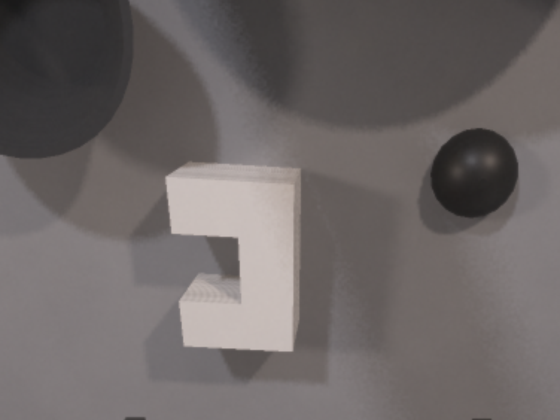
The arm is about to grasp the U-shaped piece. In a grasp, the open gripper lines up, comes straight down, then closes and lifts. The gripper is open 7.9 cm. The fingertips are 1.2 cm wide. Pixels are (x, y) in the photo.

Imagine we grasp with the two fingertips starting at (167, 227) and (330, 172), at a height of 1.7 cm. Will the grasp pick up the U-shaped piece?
Yes
